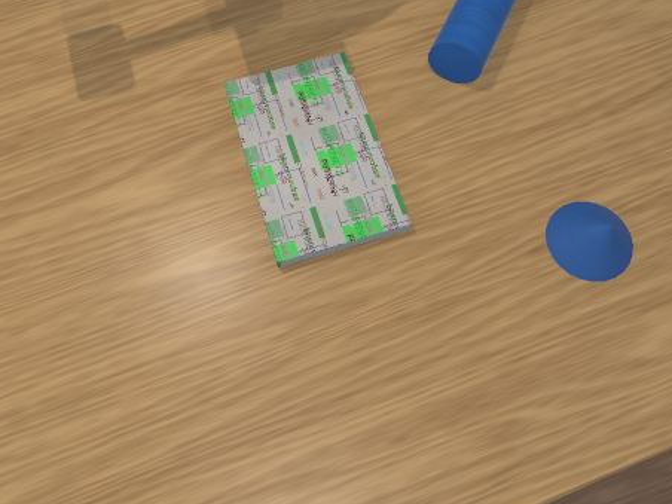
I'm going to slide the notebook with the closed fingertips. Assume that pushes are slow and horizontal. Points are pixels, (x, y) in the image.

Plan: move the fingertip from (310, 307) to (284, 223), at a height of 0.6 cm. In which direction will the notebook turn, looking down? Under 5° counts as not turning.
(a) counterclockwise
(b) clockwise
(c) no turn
b
